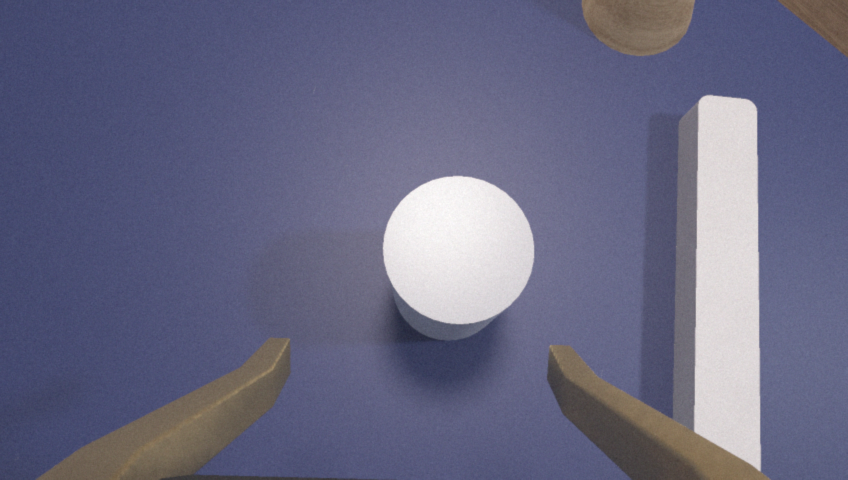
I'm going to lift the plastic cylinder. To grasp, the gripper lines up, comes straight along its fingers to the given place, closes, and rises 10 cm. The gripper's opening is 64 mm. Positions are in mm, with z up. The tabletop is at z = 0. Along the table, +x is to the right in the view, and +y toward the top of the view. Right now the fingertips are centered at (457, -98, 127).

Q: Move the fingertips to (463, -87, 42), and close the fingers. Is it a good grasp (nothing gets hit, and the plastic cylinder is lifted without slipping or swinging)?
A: No.

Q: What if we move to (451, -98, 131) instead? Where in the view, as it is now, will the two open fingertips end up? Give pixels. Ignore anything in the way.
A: (263, 355) and (526, 362)
